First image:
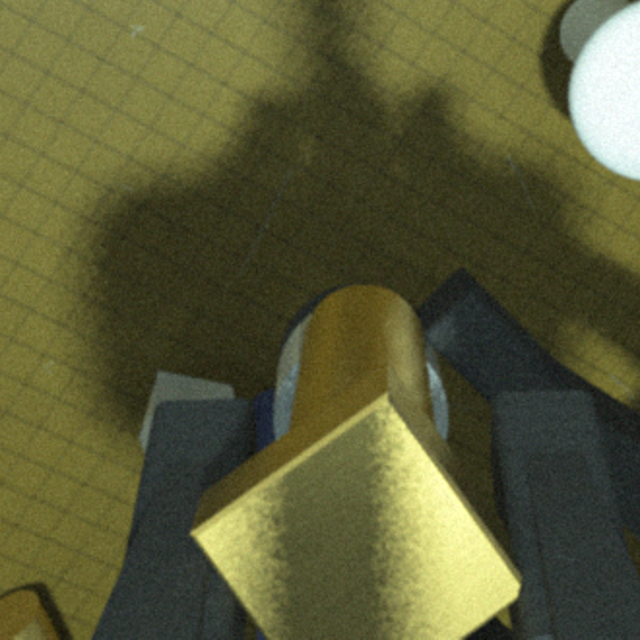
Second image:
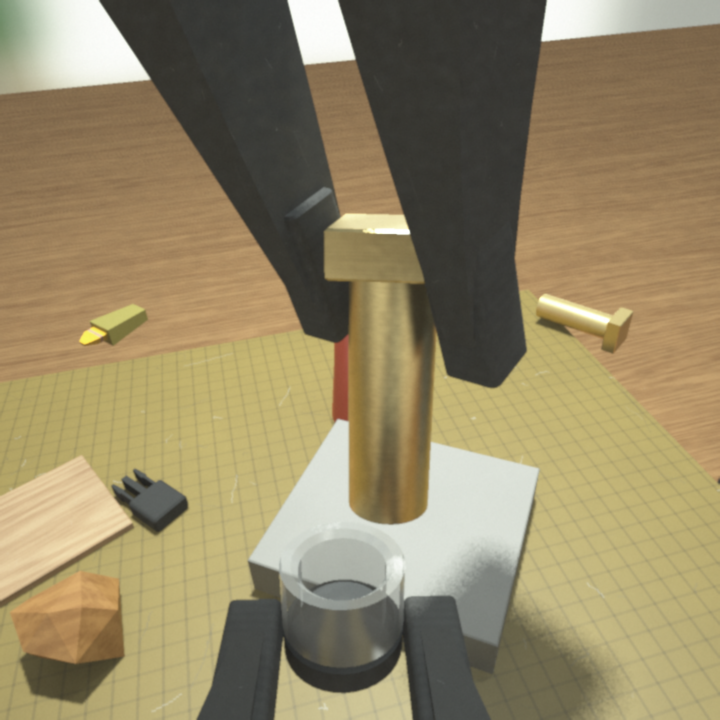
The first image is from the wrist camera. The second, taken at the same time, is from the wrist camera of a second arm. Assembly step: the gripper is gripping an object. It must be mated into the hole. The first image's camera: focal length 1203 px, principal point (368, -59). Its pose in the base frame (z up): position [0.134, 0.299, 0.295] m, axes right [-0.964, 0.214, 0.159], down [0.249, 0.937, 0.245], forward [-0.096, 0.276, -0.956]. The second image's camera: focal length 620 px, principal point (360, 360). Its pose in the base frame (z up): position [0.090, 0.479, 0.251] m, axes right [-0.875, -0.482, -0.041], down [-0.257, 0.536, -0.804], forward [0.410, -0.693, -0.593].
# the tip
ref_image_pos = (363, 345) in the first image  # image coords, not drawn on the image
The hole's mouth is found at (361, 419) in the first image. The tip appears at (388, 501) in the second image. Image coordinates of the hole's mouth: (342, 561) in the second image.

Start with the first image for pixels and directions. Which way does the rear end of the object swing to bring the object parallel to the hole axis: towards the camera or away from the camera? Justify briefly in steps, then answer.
If it were straight, the object would be seen about 22° from end-on
It's seen about 19° from end-on
Its rear end leans 22 - 19 = 3° towards the camera, so its tip points away from the camera
Answer: Away
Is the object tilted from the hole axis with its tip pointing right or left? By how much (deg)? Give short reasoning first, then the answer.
Tip at (363, 345)
50 mm back along its center line: (361, 513)
If it were straight, that would be at (380, 539)
The difference has a component of 17.6 px left
At about 10.01 px/mm, that's 17.6 / 10.01 = 1.8 mm
Its rear end leans asin(1.8 / 50) = 2° that way, so its tip points right
Answer: 2° right
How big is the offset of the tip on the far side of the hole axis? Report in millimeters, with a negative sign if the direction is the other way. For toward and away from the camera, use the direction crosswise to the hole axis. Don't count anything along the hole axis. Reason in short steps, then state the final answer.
The first image: tip at (363, 345), hole at (361, 419)
The second image: tip at (388, 501), hole at (342, 561)
Let g be the gap along the axis, d the offset away from the first image's camera, and s the offset to the right in the first image
s ≈ 1.2 mm
In the first image it looks -9.8 mm out along the axis: 0.42 g + 0.91 d - 0.01 s = -9.8
In the second image it looks 12.2 mm out along the axis: 0.75 g - 0.5 d - 0.43 s = 12.2
Solving: g = 7.5 mm, d = -14.2 mm
Answer: -14.2
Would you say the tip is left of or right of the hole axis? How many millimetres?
1.2 mm right
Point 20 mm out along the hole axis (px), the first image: (366, 488)
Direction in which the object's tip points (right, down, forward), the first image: [0.00, 0.00, 1.00]
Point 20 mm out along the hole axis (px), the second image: (341, 480)
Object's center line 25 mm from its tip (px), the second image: (390, 395)
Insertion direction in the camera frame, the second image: [0.00, 0.92, 0.40]
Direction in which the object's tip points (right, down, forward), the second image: [-0.01, 0.94, 0.34]
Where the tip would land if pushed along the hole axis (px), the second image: (387, 529)
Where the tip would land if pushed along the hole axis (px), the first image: (362, 325)
